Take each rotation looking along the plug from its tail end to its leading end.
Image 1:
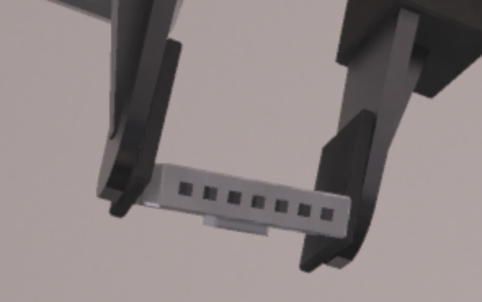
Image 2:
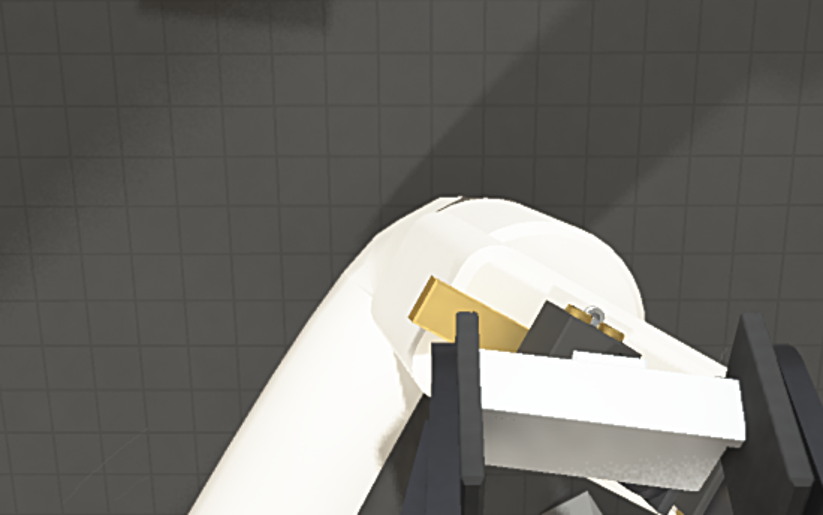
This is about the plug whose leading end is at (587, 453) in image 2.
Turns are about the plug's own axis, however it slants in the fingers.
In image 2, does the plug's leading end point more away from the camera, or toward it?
Away

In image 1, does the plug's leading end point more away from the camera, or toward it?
Toward

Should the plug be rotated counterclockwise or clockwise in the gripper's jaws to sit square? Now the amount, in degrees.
7 degrees counterclockwise

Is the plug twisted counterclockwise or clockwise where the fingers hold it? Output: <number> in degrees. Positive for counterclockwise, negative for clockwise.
-7
